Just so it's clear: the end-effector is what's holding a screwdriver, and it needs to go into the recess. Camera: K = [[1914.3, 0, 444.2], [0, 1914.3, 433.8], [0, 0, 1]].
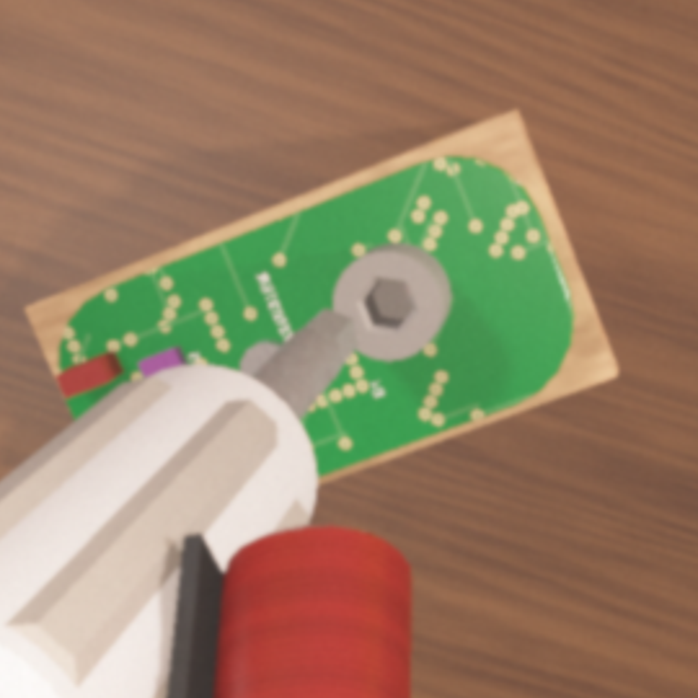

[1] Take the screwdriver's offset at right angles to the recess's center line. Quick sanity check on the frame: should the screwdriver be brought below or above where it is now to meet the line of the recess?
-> Below
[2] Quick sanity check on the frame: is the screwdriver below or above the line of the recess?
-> Above
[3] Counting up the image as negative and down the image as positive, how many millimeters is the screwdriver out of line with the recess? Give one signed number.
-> -2.3 mm
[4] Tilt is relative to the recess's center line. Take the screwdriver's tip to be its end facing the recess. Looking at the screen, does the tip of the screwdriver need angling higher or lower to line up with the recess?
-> Lower
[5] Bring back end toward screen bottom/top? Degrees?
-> Toward screen top, 3°
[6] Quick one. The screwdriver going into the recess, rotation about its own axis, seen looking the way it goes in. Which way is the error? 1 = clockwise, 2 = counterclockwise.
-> 1
